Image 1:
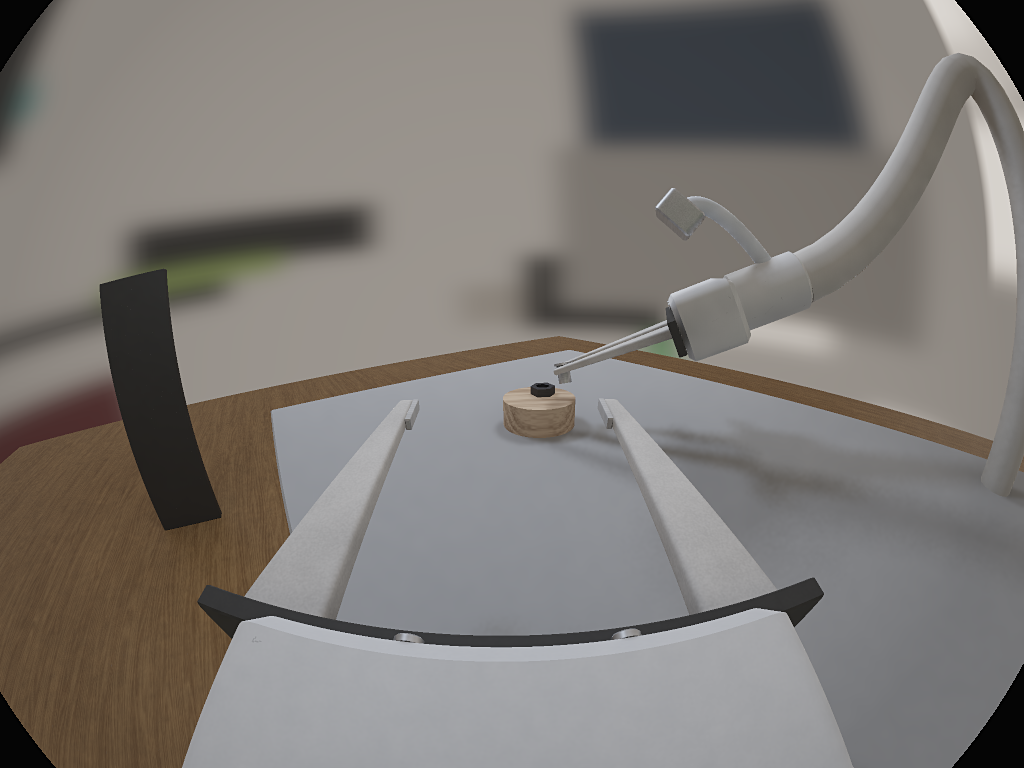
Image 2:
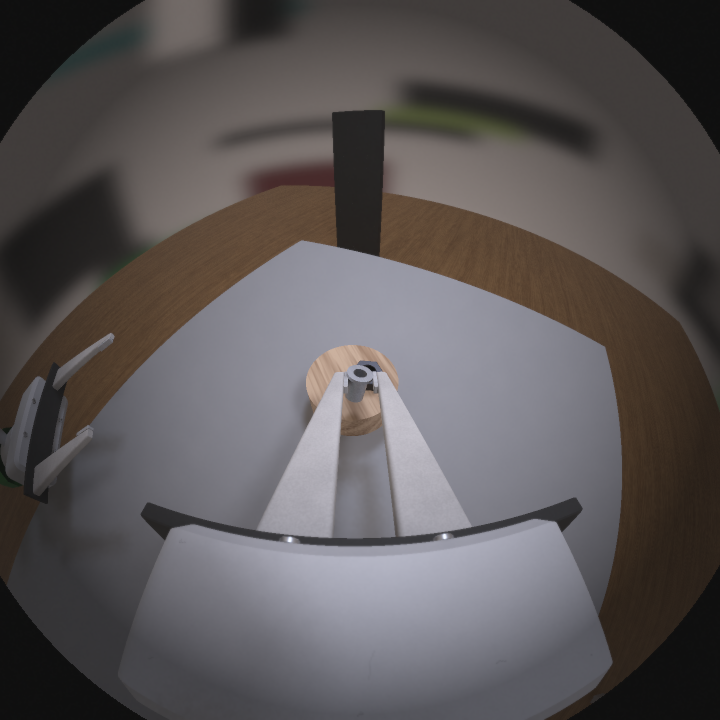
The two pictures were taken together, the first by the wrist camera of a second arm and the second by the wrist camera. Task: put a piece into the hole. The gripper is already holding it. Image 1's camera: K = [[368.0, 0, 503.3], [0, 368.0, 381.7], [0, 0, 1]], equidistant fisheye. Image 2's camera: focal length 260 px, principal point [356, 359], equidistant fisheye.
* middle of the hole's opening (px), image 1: [542, 385]
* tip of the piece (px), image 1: [565, 383]
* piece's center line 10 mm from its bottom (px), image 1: [563, 371]
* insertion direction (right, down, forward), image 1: [0.03, 0.96, 0.28]
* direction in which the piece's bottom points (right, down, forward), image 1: [0.16, 0.99, -0.01]
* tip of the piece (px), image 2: [354, 395]
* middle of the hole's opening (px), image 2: [367, 371]
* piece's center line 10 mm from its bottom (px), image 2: [357, 383]
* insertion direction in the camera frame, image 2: [0.00, 0.65, 0.76]
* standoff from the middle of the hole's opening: 7 mm
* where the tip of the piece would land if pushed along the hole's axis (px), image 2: [354, 402]
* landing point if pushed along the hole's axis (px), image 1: [565, 391]
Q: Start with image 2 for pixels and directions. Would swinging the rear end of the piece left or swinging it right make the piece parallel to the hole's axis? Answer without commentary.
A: left
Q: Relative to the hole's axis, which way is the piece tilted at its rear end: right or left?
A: right
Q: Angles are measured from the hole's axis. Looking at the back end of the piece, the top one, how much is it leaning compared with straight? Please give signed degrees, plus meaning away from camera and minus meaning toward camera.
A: +15°
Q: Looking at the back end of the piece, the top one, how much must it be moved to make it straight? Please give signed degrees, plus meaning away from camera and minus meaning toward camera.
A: -15°
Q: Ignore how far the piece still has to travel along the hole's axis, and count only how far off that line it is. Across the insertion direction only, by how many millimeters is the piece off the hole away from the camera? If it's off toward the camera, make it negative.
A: -24 mm
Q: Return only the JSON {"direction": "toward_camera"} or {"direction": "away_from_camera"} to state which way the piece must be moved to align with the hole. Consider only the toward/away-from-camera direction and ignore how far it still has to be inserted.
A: {"direction": "away_from_camera"}
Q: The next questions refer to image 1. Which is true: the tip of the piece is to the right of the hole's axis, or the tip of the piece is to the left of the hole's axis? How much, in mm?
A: 21 mm right
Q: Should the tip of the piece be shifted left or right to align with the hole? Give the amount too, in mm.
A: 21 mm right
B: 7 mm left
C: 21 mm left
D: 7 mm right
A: C
